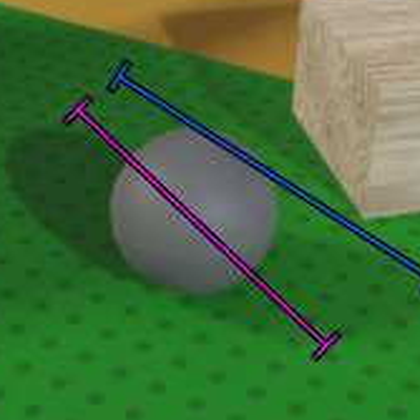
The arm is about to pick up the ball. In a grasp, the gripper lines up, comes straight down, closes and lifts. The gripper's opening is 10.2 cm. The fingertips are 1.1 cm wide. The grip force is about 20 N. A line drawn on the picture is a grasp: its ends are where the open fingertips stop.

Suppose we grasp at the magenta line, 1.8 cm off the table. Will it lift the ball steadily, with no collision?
Yes
